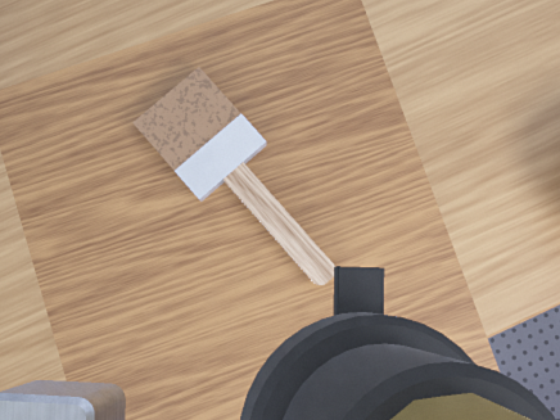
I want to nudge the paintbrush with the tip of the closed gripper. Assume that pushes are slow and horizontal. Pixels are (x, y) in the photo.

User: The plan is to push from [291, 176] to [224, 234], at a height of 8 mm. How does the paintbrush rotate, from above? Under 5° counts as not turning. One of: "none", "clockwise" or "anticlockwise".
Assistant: clockwise
